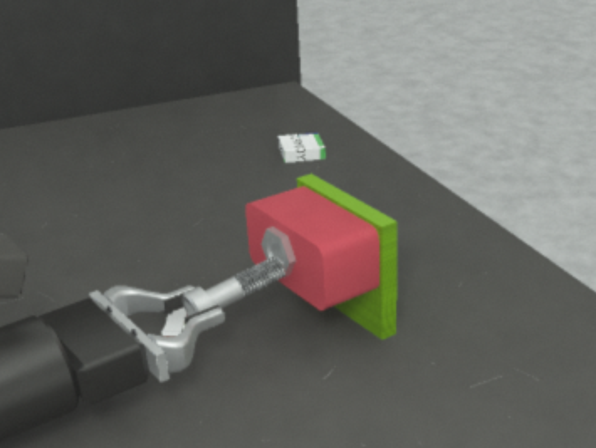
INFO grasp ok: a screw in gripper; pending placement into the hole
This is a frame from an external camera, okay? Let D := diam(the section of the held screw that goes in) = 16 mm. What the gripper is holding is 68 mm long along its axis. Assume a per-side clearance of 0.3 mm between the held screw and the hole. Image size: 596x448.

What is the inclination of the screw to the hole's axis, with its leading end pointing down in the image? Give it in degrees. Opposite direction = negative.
-7
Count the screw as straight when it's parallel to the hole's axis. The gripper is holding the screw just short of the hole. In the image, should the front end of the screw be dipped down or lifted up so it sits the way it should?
down
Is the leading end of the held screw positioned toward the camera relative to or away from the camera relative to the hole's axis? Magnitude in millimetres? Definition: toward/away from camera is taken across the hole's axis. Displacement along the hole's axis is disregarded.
Hard to tell from this view: somewhere between 9 mm toward and 2 mm away. A closer look or another angle would help.
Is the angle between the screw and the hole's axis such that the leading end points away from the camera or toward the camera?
Toward
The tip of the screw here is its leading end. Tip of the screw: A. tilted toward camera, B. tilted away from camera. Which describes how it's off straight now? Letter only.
A
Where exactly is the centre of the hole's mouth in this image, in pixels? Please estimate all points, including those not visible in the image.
(275, 253)
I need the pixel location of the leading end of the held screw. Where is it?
(279, 266)
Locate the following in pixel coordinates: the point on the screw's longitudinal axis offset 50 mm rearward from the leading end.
(215, 298)
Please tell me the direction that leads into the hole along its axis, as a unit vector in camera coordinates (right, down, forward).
[0.76, -0.34, 0.56]
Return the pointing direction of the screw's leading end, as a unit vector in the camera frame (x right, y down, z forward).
[0.77, -0.45, 0.45]
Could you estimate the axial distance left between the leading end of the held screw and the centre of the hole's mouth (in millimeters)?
2 mm
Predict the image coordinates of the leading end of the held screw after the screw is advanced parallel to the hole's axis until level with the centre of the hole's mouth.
(281, 265)
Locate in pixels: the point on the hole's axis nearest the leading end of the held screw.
(273, 254)
